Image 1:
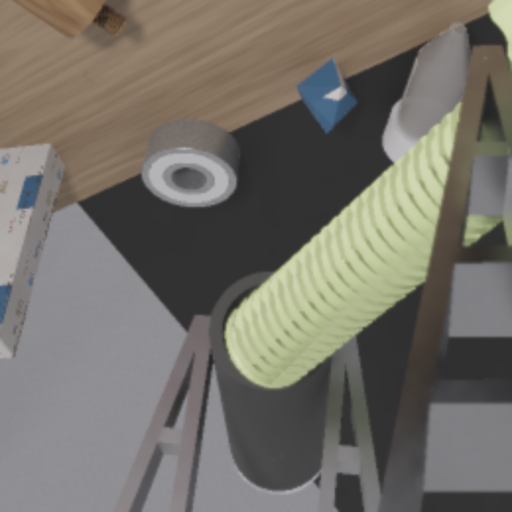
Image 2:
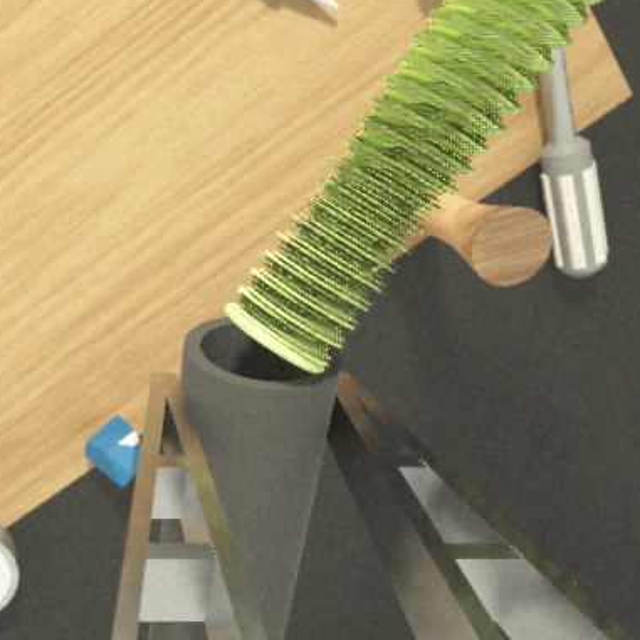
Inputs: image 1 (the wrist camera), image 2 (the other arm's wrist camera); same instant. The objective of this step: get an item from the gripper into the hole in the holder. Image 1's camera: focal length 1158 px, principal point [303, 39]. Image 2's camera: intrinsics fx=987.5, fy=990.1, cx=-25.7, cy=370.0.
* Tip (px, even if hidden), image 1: [264, 345]
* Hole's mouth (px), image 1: [271, 328]
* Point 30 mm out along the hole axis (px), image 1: [266, 269]
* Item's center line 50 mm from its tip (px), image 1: [397, 233]
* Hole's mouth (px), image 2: [261, 350]
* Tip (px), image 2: [271, 341]
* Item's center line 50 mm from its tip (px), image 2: [464, 74]
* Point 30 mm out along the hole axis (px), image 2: [288, 187]
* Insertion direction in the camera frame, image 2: [0.00, 0.87, 0.50]
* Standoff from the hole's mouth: 5 mm
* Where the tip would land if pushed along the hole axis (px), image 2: [266, 366]
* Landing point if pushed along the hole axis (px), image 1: [265, 353]
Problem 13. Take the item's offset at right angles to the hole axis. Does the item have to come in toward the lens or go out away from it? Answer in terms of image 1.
out
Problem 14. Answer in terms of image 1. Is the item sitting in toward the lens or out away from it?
in
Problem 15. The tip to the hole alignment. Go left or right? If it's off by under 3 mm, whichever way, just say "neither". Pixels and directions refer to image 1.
neither
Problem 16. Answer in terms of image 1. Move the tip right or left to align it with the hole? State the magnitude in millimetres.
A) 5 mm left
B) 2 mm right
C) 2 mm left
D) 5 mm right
B
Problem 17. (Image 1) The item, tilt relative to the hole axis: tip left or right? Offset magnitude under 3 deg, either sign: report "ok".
Left
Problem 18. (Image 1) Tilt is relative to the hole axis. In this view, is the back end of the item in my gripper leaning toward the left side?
No
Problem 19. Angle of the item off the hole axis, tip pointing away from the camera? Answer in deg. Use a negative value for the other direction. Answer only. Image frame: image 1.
-3
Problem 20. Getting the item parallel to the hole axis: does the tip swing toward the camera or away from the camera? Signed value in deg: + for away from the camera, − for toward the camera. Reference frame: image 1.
3
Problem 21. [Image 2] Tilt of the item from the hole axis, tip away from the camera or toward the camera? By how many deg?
Toward, 19 deg
